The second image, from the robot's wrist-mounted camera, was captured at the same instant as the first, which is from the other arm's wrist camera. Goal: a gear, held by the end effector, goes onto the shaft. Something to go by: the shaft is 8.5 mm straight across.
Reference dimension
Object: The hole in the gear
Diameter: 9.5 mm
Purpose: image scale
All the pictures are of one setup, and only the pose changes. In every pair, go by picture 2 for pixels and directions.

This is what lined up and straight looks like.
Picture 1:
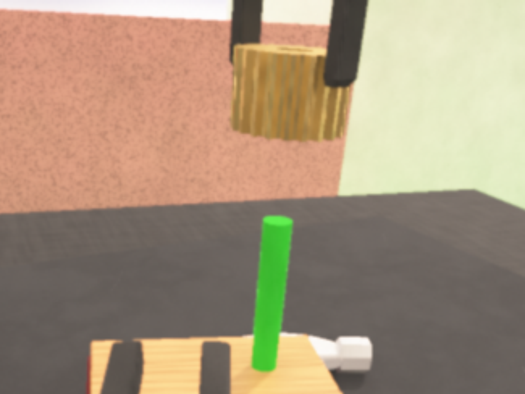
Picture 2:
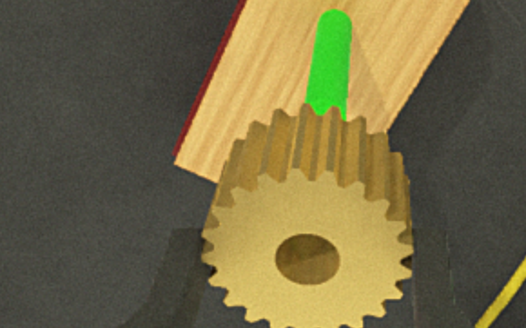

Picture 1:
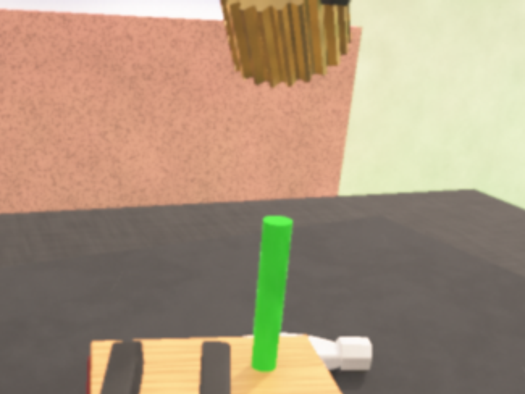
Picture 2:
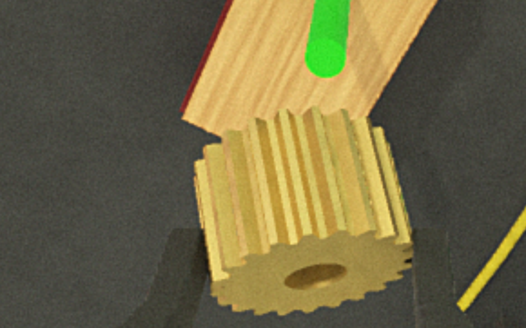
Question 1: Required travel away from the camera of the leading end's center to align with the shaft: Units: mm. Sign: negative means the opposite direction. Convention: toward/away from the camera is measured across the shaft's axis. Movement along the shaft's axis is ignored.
0.6
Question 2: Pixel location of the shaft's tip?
(325, 58)
